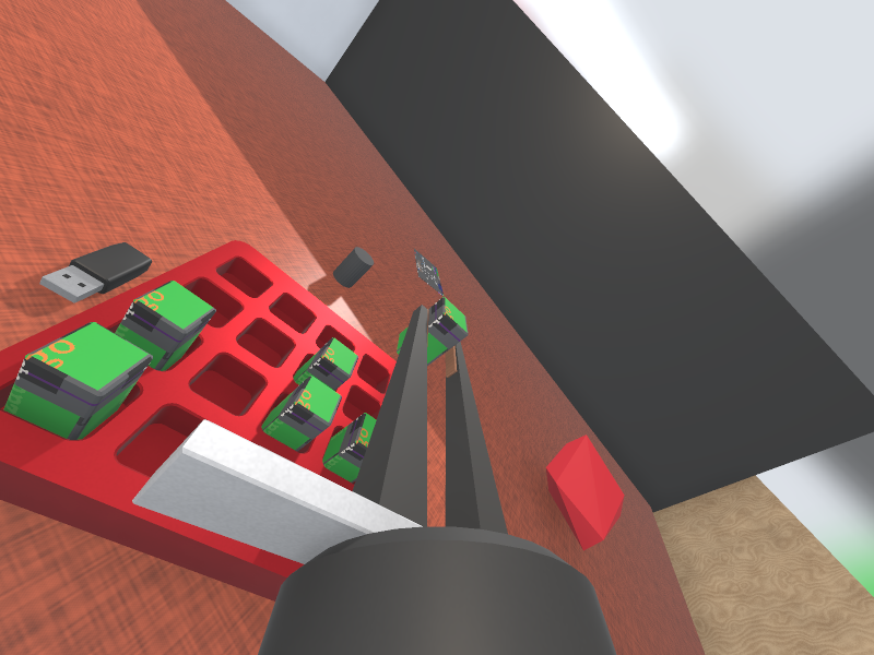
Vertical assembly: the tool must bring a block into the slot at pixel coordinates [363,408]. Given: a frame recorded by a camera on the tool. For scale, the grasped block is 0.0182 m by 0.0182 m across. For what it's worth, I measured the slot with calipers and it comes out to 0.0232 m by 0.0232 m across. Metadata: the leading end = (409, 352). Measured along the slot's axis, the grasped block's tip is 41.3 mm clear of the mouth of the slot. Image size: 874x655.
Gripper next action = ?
Turn the block 3 degrees clockwise, as seen from its tail end. Move the block 9 mm toward the bottom of the picture and 8 mm nearer to the camera. Then slide it straight in.
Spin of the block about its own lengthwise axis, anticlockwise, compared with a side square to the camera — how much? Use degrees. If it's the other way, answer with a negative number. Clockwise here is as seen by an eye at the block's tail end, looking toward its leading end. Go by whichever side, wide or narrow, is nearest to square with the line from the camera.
26
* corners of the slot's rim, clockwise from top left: (353, 383), (382, 404), (375, 434), (341, 412)
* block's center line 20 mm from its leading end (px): (435, 331)
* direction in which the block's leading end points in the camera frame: [-0.72, 0.58, 0.38]
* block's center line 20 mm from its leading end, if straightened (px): (435, 331)
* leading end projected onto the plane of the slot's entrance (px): (362, 390)
